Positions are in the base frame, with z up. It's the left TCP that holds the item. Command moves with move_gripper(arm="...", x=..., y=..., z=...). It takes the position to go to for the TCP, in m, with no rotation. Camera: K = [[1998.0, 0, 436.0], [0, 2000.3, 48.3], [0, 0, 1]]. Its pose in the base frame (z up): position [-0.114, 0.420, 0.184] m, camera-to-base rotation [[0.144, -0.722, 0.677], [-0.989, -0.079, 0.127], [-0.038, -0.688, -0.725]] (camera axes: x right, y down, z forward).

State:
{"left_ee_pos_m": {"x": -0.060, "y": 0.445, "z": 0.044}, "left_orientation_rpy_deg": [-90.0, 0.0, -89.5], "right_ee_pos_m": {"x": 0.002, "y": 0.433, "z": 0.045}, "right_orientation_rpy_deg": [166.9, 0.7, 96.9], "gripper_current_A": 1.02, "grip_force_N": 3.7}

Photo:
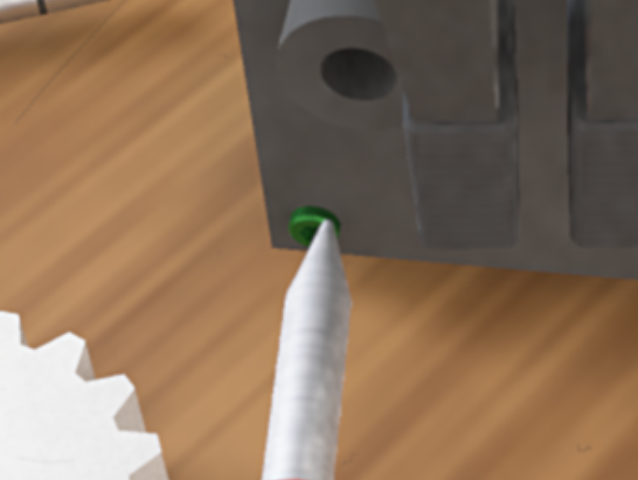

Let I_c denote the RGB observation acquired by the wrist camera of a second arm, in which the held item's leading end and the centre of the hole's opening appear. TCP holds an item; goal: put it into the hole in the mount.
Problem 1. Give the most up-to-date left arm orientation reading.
[-90.0, 0.0, -89.5]
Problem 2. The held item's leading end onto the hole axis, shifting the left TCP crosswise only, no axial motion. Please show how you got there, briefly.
Now at {"x": -0.060, "y": 0.445, "z": 0.044}
Move by {"x": 0.000, "y": 0.000, "z": 0.001}
x: -0.060 + 0.000 = -0.060
y: 0.445 + 0.000 = 0.445
z: 0.044 + 0.001 = 0.045
Answer: move_gripper(arm="left", x=-0.060, y=0.445, z=0.045)
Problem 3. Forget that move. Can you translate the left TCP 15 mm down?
move_gripper(arm="left", x=-0.060, y=0.445, z=0.029)
